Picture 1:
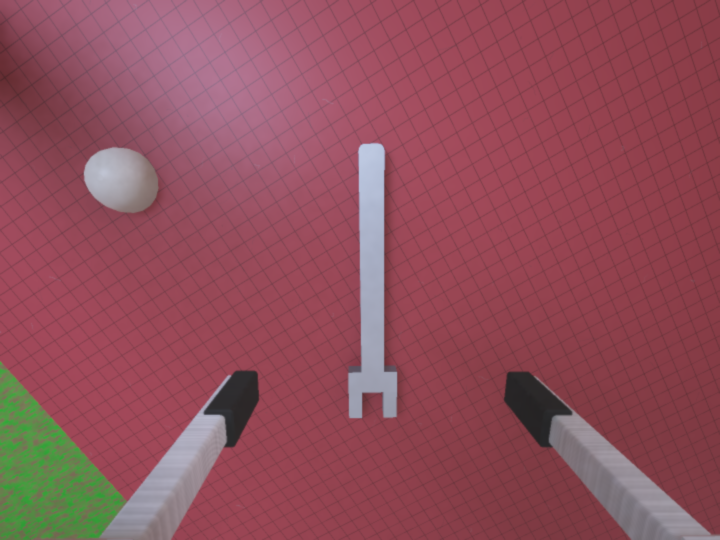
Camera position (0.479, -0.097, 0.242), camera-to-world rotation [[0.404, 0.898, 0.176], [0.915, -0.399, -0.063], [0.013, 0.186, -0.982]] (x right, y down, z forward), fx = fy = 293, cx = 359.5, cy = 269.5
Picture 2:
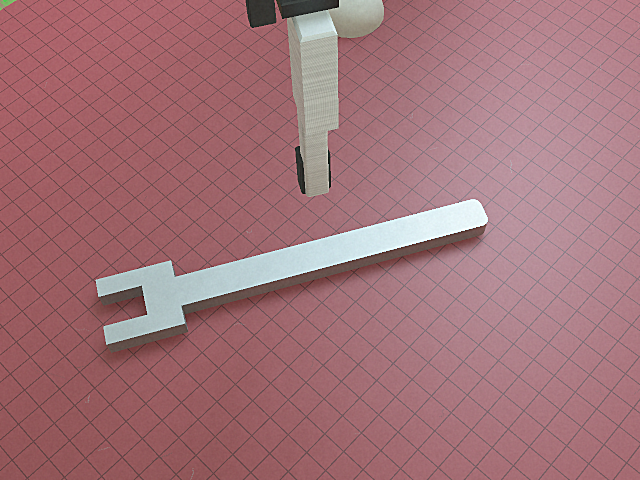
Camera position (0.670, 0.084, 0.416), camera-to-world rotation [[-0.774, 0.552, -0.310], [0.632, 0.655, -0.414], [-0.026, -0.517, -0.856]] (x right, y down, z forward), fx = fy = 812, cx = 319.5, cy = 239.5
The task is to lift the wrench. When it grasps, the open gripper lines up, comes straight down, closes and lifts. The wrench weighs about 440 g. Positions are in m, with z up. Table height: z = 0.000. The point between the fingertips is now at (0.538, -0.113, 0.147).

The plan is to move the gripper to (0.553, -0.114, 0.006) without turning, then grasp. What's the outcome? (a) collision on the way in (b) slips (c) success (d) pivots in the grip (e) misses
c

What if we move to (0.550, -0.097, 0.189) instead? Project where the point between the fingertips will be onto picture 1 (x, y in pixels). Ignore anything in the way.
(490, 517)

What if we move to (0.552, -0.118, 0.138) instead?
(381, 409)

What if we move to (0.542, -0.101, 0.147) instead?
(418, 384)

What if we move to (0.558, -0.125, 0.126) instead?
(371, 407)
